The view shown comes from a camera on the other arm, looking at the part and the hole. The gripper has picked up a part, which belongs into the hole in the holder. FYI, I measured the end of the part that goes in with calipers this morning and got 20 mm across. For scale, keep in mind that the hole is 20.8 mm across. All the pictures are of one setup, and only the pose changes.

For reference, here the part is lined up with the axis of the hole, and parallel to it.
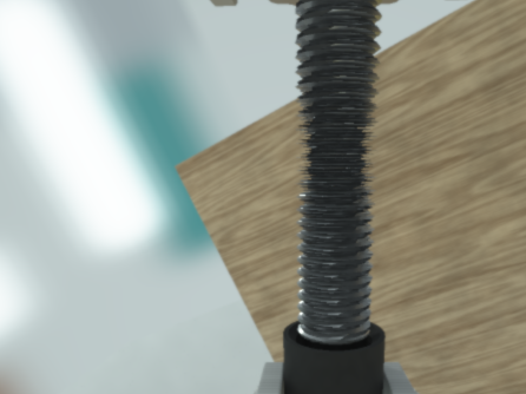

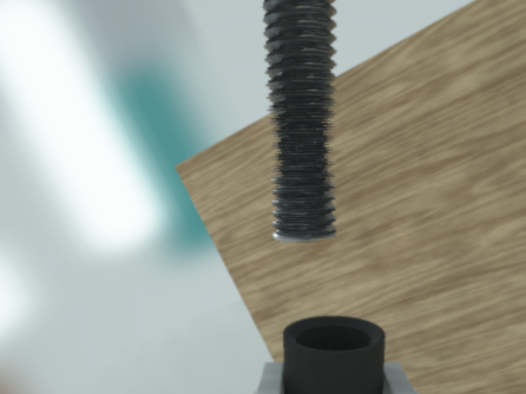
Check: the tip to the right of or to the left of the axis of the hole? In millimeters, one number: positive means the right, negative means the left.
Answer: -8
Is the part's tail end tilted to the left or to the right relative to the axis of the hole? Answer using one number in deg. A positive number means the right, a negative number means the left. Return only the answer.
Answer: -1.0
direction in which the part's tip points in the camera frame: [0.02, 0.96, 0.28]

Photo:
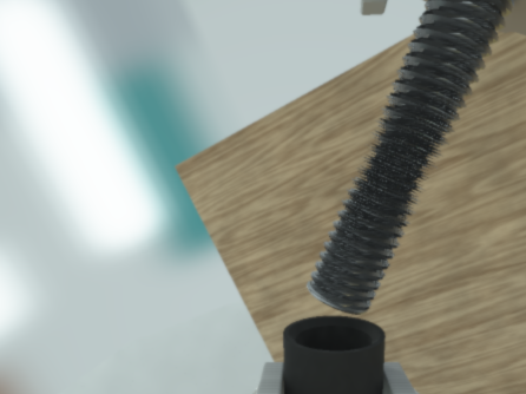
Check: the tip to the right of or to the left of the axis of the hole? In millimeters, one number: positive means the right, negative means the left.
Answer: 1
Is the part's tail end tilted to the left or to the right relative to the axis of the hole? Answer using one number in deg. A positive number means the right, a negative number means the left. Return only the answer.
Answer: 22.2
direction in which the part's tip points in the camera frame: [-0.37, 0.88, 0.30]

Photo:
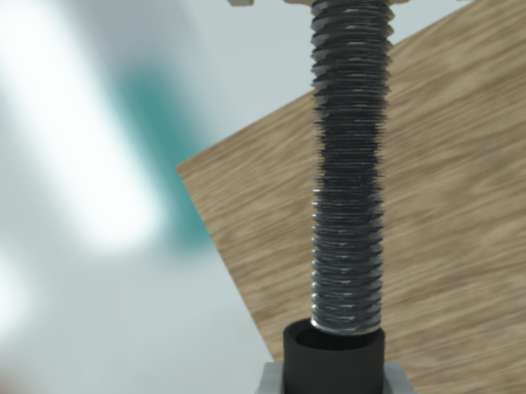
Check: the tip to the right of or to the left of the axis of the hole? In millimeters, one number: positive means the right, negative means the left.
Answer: 3
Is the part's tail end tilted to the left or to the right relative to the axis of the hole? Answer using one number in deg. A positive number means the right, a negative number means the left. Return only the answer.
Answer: 0.0
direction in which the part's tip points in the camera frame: [0.00, 0.96, 0.27]

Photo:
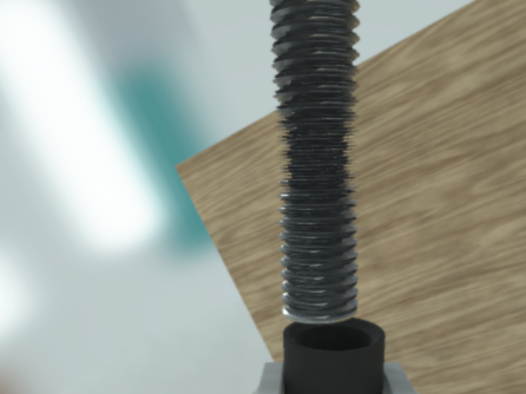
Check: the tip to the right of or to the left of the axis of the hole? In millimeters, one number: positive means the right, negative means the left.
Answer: -4
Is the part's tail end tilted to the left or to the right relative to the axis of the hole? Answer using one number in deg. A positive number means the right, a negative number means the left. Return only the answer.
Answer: -1.2
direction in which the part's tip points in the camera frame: [0.02, 0.96, 0.27]

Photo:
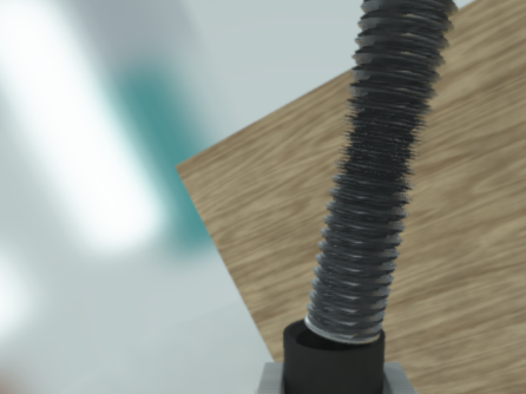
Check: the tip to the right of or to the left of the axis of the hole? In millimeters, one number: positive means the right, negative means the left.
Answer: 2
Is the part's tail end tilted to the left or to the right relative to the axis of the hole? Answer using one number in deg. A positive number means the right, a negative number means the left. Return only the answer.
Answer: 10.0
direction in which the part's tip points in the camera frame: [-0.17, 0.94, 0.31]

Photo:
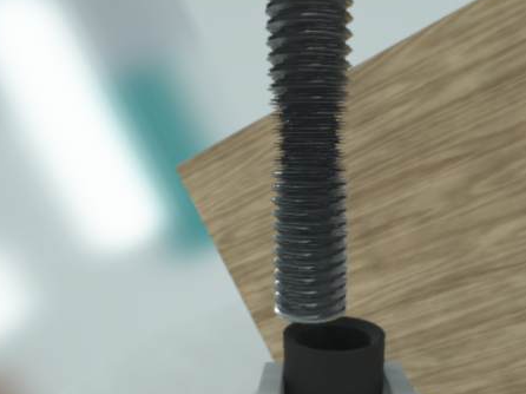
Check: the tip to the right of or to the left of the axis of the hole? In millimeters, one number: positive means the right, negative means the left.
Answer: -6
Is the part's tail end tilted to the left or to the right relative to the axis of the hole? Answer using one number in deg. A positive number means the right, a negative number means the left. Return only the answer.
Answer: -0.1
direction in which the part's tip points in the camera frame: [0.01, 0.95, 0.31]
